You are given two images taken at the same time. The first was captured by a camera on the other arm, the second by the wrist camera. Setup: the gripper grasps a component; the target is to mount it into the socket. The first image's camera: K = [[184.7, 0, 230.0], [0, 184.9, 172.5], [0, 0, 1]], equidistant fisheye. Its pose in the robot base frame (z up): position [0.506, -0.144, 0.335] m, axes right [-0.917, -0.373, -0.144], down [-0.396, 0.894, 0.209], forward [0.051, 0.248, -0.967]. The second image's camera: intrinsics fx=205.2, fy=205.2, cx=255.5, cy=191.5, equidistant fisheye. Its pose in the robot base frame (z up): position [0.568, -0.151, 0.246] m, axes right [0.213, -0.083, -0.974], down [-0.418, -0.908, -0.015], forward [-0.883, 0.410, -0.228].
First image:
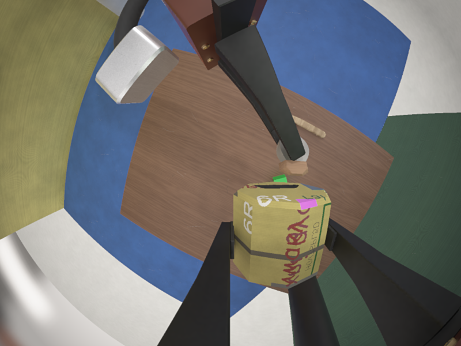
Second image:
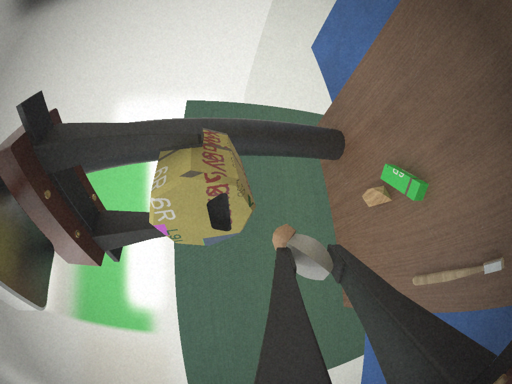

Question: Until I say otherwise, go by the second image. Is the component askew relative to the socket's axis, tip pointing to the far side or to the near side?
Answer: Near side
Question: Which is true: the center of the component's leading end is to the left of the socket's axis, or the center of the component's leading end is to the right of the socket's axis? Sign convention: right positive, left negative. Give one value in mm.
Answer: 22.0
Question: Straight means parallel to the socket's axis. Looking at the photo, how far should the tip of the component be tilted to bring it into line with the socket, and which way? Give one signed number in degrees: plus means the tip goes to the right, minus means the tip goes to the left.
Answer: 34°
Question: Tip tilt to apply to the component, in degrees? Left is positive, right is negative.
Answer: -34°
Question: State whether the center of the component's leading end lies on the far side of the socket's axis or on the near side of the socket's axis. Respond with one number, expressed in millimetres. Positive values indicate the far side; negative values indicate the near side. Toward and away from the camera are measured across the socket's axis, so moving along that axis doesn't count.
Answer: 23.0
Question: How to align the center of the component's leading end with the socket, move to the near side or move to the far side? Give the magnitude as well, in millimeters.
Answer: Near side, 23.0 mm
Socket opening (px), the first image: [278, 186]
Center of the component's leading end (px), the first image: [296, 174]
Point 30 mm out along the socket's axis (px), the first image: [279, 128]
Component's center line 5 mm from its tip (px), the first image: [295, 168]
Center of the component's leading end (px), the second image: [274, 235]
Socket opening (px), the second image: [219, 215]
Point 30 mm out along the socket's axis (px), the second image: [231, 280]
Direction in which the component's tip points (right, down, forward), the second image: [-0.74, -0.50, 0.45]
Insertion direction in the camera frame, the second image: [-0.23, -0.67, 0.70]
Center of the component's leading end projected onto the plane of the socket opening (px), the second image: [273, 231]
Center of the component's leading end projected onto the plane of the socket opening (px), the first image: [296, 178]
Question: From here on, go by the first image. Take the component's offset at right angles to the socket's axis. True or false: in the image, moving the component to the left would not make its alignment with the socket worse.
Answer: True
